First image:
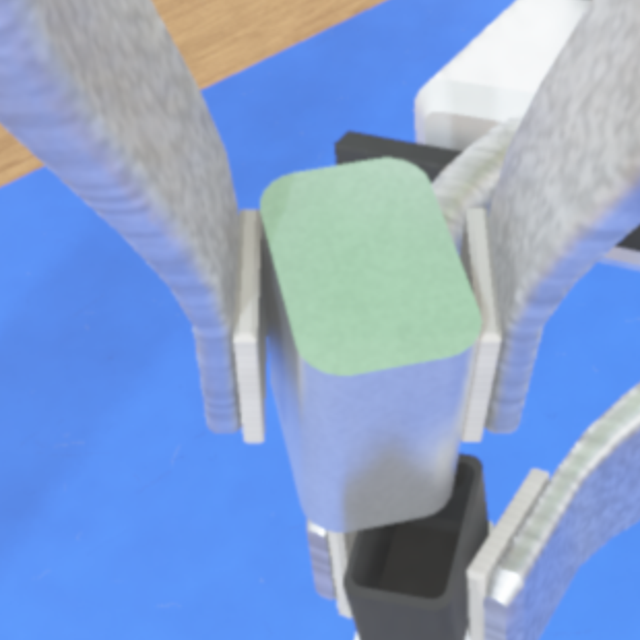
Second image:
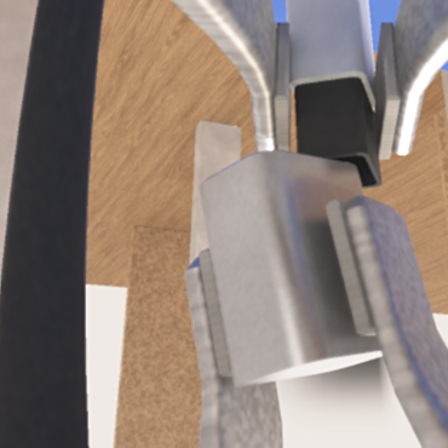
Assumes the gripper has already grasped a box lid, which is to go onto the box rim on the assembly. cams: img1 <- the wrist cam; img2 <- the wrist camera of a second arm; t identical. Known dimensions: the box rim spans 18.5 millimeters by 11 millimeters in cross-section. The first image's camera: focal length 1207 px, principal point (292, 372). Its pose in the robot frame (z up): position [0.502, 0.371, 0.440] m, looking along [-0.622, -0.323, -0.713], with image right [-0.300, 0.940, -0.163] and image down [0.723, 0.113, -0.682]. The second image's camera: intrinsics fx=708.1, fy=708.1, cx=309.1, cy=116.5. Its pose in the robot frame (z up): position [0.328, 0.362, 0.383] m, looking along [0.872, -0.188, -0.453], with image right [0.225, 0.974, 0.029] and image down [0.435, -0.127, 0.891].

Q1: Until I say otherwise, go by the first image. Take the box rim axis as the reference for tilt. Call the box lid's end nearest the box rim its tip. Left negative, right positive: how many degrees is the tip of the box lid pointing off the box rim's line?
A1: -9°
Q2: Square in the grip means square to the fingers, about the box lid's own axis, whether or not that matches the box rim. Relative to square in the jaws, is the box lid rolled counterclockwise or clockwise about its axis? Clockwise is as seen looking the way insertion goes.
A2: Counterclockwise
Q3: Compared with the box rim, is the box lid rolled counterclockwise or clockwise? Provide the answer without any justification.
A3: Counterclockwise
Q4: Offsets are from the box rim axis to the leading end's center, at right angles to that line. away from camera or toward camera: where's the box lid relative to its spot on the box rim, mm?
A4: away from camera, 11.4 mm
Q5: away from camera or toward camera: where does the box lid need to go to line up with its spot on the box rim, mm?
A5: toward camera, 11.4 mm
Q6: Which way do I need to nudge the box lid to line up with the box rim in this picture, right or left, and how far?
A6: Right, 3.6 mm
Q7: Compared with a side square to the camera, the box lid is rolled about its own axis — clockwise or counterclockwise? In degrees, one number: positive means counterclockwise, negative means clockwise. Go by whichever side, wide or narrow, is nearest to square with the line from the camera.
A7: +16
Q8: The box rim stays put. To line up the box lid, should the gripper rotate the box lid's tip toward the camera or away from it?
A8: Rotate the tip 6° toward the camera.
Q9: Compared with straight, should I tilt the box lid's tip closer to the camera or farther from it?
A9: Closer to the camera.
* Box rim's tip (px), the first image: (414, 522)
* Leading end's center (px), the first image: (358, 429)
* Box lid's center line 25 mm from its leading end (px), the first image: (365, 281)
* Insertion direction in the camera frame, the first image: [0.18, 0.63, 0.76]
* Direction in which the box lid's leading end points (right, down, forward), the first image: [0.02, 0.57, 0.82]
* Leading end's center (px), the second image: (280, 176)
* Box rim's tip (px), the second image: (341, 174)
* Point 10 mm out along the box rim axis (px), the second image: (346, 235)
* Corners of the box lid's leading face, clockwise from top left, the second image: (186, 189), (263, 145), (366, 164), (293, 200)
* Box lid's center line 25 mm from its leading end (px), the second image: (318, 344)
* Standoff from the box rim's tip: 2.2 mm
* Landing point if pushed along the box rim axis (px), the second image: (279, 163)
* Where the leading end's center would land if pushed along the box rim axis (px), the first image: (361, 441)
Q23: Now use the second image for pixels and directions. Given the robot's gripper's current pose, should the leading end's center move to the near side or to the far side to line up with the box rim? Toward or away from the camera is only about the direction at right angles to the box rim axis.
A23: Far side
